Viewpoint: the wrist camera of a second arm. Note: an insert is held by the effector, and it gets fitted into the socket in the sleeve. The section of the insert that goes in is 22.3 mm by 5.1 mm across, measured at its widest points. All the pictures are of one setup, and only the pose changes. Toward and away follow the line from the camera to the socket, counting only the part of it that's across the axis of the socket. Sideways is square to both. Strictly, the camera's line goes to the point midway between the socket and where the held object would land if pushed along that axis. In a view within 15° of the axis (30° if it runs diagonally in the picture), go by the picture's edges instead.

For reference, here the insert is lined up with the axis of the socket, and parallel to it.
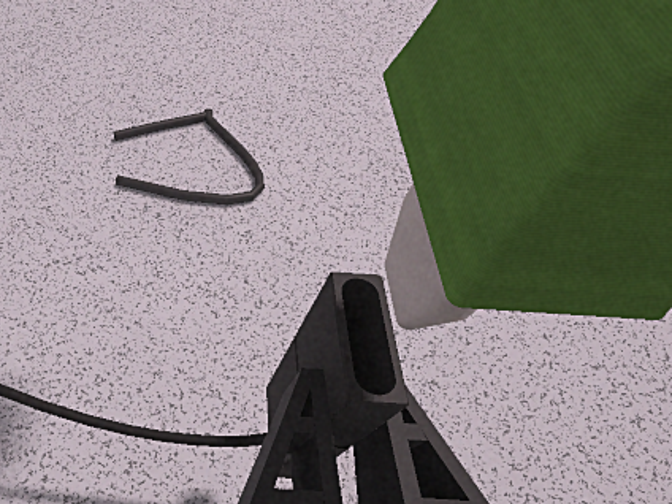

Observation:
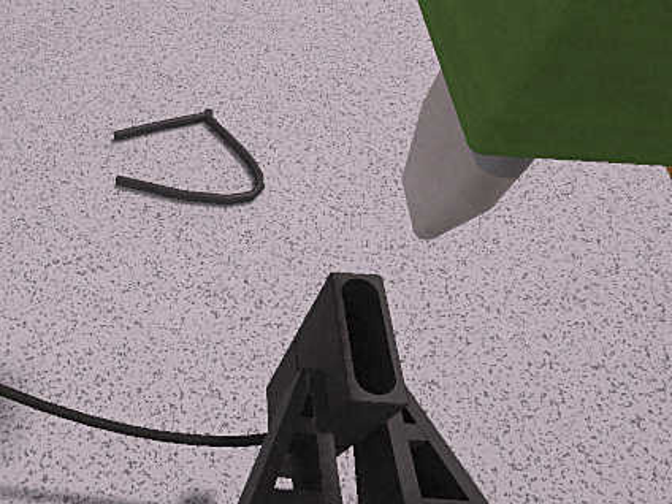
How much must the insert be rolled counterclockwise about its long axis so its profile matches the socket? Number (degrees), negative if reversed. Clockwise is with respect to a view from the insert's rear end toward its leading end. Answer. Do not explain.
2
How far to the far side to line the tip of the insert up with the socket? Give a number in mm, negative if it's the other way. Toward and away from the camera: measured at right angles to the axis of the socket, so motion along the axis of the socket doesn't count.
-7.6
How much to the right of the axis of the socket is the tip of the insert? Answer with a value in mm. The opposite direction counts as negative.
-5.4
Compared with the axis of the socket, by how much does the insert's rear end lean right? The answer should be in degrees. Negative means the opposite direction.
-1

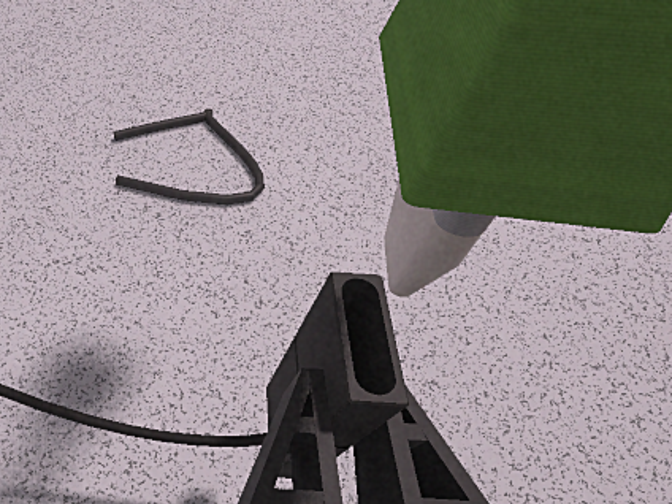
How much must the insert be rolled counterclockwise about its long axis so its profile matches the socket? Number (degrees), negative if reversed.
9
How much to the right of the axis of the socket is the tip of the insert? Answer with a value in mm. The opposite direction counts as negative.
-2.9
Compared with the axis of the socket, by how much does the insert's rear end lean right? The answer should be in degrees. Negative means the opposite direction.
-6

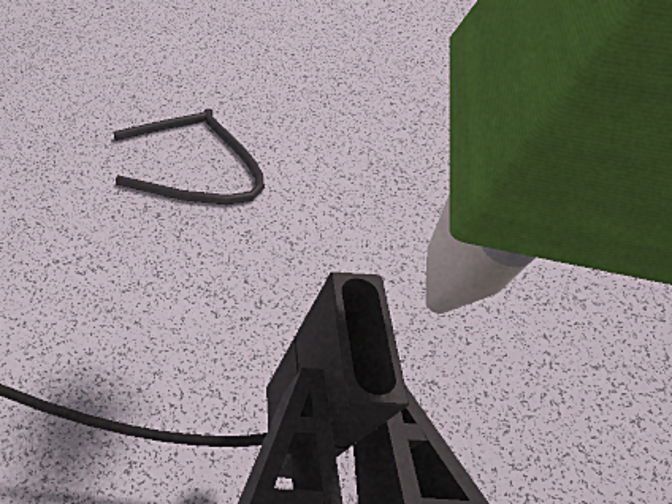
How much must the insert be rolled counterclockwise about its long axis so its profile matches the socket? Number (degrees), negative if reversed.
14
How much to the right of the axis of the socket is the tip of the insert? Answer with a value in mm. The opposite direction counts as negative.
2.5
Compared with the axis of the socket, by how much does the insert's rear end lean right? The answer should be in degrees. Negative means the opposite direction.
-3

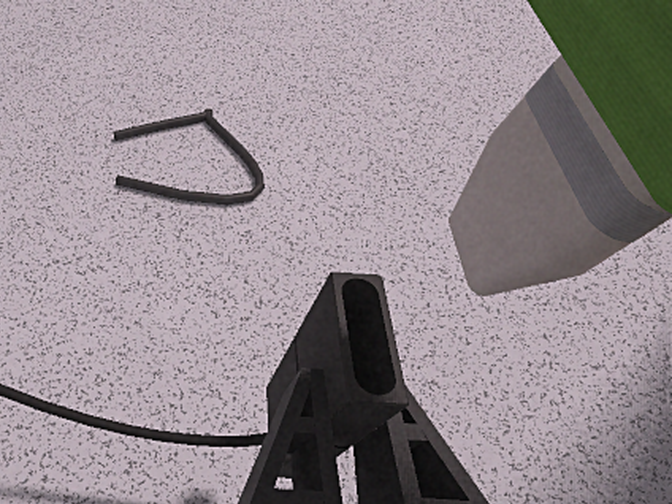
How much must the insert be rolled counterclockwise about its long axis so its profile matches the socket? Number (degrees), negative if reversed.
2
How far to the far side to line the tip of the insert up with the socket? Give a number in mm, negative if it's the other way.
0.1
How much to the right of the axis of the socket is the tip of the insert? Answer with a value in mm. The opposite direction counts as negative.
3.3
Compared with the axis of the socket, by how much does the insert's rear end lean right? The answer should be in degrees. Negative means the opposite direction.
5
